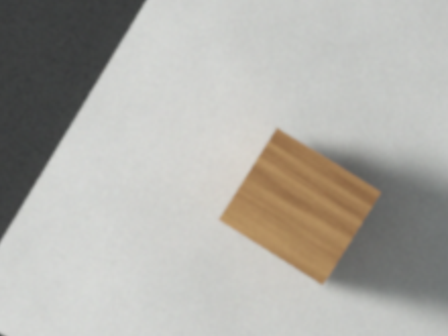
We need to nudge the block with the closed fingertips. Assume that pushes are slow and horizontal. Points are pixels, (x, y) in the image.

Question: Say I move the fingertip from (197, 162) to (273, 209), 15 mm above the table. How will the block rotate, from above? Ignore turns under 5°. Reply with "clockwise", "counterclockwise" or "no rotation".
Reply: counterclockwise
